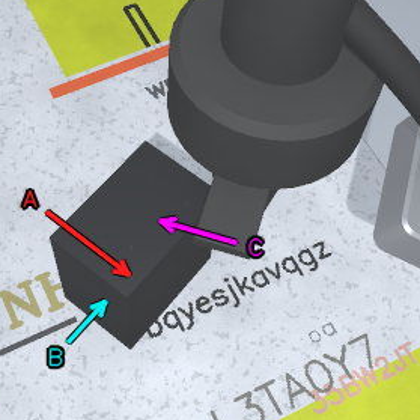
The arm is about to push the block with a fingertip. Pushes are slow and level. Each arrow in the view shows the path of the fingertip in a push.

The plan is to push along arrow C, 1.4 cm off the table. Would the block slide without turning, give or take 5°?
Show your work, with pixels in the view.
The push goes from (235, 242) to (161, 221).
In the view, it goes mostly left.
The center of mass is at (137, 248). Projected to the push's height, it's at (138, 267).
The push's line passes above the center of mass.
Pushing left, above the center of mass, turns it counterclockwise.
Answer: No
